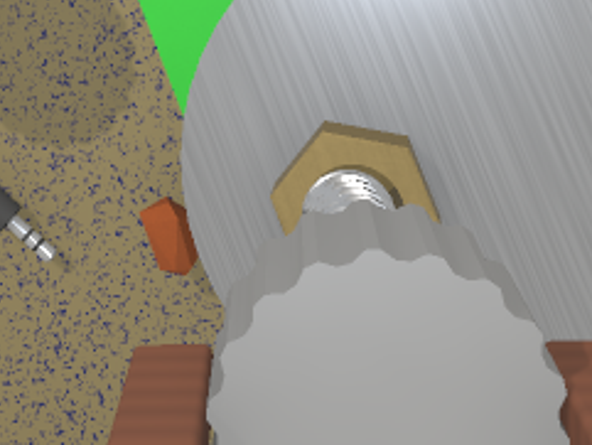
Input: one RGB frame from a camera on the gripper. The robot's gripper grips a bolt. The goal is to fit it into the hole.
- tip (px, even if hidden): (347, 214)
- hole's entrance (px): (354, 214)
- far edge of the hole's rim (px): (350, 264)
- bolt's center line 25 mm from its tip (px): (362, 296)
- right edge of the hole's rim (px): (405, 222)
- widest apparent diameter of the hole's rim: 104 px
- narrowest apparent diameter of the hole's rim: 97 px
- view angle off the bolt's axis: 25 degrees
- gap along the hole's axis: 2.6 mm
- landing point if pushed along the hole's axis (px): (348, 207)

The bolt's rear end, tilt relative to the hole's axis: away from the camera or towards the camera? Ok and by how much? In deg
1 degree away

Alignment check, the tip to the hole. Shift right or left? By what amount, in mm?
1.2 mm right

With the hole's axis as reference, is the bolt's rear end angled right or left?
right

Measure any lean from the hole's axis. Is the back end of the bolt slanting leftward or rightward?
It slants rightward.

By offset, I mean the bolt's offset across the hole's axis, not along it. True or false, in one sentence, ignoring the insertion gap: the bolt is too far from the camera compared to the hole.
False, it is not too far from the camera.
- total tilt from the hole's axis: 7 degrees
